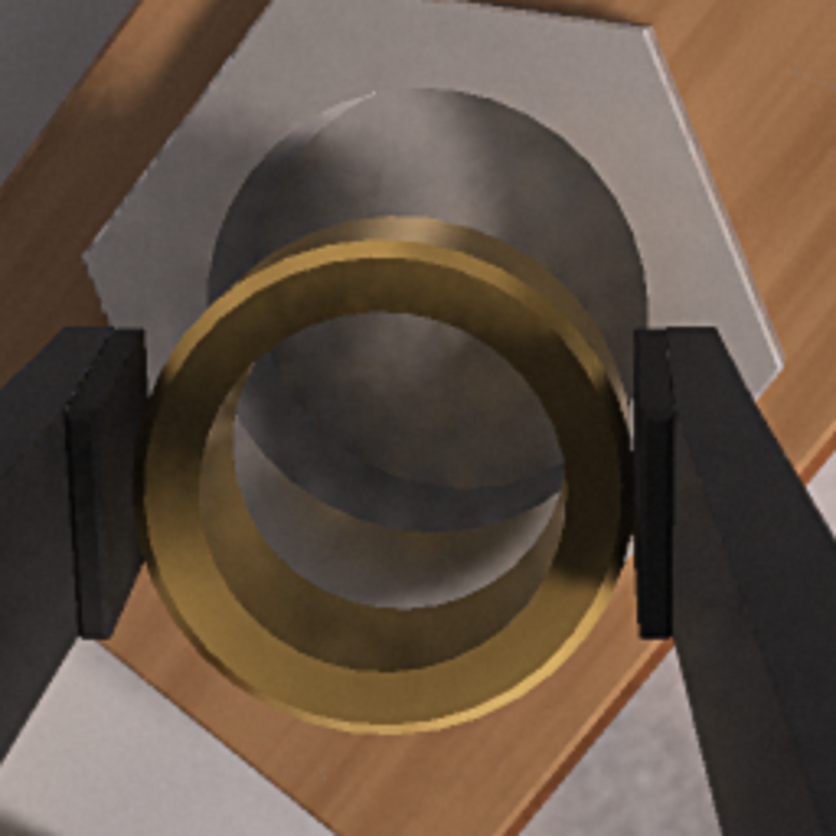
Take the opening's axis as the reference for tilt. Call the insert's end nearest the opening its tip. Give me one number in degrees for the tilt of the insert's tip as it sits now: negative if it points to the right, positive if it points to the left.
+7°
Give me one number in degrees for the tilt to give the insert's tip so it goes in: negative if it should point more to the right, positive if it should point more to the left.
-7°
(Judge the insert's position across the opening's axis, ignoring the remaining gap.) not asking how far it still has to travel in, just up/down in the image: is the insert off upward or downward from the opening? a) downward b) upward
a
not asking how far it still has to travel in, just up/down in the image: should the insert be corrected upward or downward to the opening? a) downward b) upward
b
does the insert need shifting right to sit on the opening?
yes
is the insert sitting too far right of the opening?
no
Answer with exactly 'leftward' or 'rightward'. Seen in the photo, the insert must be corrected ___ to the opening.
rightward
